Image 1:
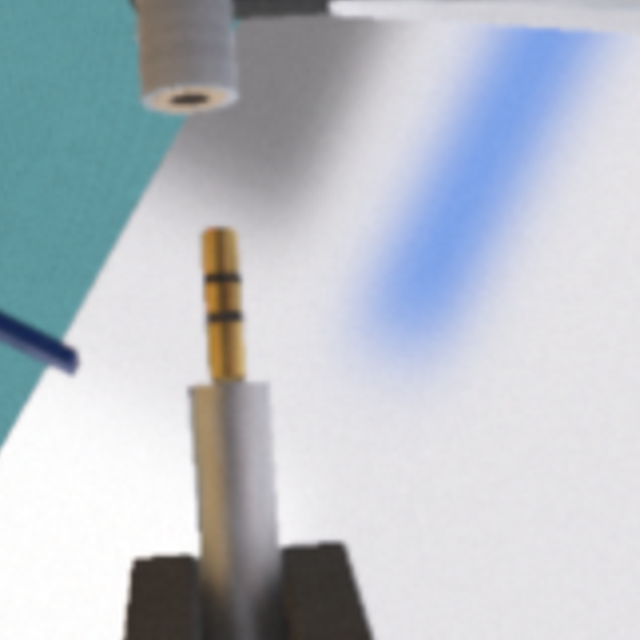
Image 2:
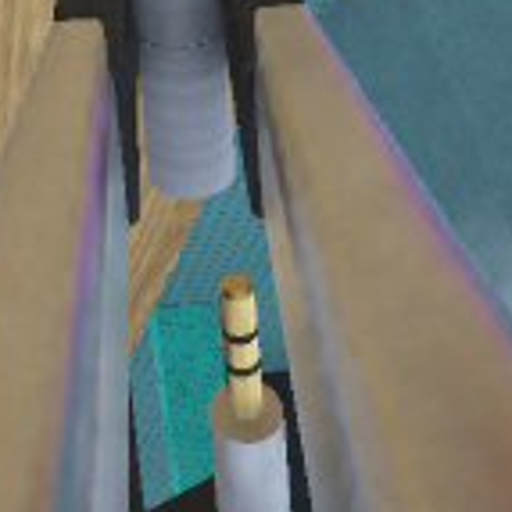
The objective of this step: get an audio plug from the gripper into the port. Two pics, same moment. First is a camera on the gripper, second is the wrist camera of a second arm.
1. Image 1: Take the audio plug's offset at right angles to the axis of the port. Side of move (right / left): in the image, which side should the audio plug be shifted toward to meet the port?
Left
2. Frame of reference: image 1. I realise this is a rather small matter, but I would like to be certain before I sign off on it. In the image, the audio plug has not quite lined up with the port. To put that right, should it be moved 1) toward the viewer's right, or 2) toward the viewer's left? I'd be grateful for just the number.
2
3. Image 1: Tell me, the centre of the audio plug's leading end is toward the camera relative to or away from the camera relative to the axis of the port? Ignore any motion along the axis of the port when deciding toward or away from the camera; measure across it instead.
away
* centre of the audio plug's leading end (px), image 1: (218, 228)
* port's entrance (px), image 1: (189, 99)
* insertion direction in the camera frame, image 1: [-0.05, -0.99, 0.13]
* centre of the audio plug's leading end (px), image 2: (235, 283)
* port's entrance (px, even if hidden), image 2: (191, 170)
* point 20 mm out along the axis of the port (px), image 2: (207, 353)
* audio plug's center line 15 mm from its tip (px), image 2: (246, 419)
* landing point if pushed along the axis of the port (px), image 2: (227, 177)
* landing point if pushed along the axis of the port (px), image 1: (211, 107)
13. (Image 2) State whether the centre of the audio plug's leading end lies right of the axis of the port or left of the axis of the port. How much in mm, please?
right, 3.4 mm
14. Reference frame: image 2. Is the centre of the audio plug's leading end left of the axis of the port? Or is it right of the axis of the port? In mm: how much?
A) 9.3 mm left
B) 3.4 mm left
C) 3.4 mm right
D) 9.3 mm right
C
